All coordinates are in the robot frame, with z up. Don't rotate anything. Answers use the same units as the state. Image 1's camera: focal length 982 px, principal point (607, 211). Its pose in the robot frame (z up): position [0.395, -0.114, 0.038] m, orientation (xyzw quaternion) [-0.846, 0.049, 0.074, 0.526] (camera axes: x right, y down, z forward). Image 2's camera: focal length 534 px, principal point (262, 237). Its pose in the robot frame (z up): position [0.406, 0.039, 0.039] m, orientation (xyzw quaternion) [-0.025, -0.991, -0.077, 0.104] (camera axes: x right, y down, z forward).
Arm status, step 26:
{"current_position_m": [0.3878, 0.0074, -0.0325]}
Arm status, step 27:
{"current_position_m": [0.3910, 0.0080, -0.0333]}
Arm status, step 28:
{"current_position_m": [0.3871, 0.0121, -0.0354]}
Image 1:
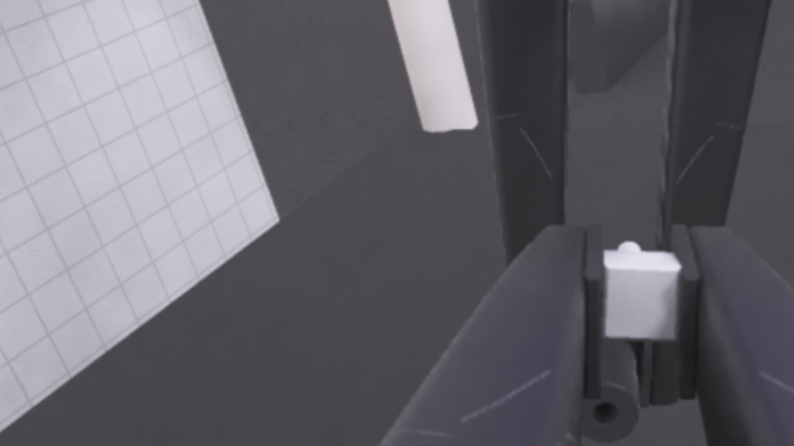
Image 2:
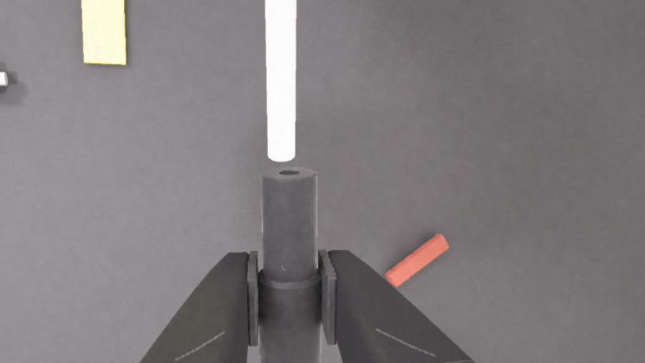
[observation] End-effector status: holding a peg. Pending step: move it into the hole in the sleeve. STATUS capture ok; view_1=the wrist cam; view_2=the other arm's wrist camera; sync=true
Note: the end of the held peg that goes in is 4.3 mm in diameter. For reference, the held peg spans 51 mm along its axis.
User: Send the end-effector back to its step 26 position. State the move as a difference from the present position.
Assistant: [0.0007, -0.0047, 0.0029]
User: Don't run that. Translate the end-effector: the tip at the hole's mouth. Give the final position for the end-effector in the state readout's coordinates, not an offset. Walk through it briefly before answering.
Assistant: Now at [0.3871, 0.0121, -0.0354]
Move by [-0.0110, 0.0040, -0.0373]
x: 0.3871 - 0.0110 = 0.3761
y: 0.0121 + 0.0040 = 0.0161
z: -0.0354 - 0.0373 = -0.0727
=> [0.3761, 0.0161, -0.0727]
